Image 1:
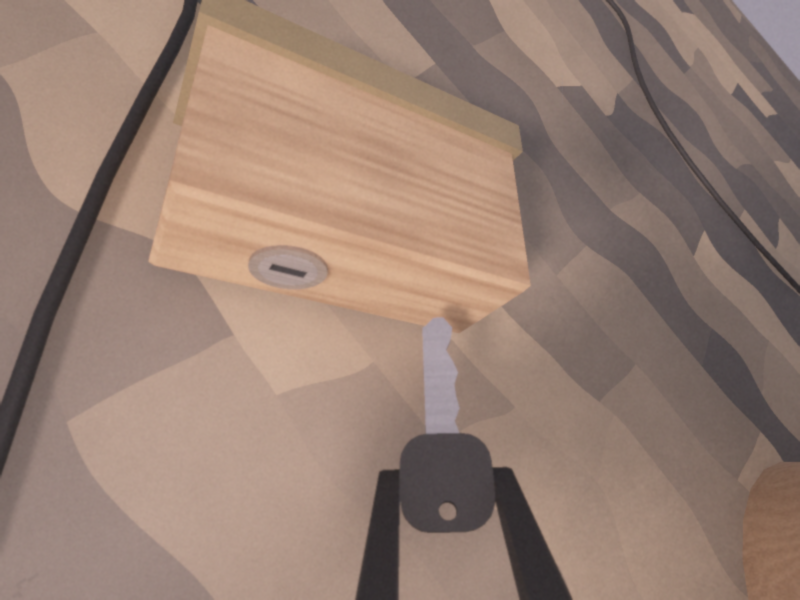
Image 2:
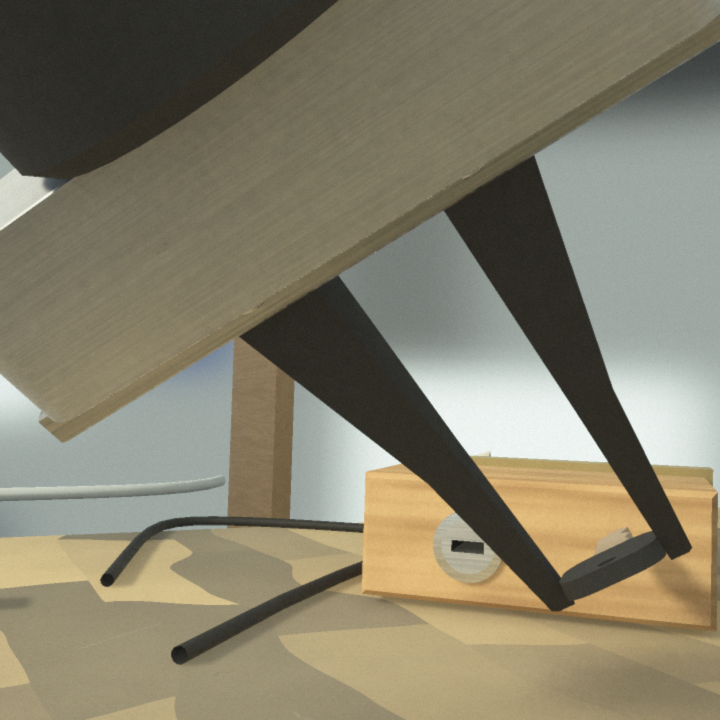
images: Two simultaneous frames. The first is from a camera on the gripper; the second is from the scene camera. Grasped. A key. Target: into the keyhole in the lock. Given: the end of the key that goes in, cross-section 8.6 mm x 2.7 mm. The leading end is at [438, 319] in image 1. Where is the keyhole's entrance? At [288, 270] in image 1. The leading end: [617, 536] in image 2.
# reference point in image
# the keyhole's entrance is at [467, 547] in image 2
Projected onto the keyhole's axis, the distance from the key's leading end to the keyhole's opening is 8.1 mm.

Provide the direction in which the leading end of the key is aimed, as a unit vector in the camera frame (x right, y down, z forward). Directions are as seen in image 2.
[0.32, 0.06, 0.95]

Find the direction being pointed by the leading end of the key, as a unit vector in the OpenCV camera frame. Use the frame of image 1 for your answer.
[-0.02, -0.88, 0.47]

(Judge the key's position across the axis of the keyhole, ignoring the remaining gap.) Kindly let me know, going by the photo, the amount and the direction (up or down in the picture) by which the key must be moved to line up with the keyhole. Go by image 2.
Down, 6 mm

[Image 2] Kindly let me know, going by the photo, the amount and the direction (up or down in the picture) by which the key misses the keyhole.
Up, 6 mm

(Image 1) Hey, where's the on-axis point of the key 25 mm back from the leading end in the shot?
[442, 412]

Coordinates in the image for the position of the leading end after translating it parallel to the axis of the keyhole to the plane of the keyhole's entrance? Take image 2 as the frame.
[618, 531]

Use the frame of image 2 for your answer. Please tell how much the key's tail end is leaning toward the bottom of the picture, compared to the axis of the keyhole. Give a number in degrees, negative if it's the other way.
0

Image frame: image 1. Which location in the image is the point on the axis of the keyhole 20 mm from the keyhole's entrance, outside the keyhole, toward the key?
[280, 344]

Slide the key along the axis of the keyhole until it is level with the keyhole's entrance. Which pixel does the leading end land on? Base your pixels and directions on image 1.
[436, 292]

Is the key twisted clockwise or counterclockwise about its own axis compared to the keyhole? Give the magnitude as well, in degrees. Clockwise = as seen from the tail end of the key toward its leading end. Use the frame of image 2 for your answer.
counterclockwise, 30 degrees

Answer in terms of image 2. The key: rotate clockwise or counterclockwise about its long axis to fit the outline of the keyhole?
clockwise

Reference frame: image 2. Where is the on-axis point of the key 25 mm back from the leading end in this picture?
[614, 552]

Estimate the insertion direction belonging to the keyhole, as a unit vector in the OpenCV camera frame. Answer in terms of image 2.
[0.32, 0.06, 0.95]

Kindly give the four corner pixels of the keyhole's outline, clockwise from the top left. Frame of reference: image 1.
[272, 263], [307, 272], [303, 277], [268, 269]

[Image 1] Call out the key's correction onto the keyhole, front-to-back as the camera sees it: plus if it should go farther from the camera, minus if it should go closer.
-10 mm

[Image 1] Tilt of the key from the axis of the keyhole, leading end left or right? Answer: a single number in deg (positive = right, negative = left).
0
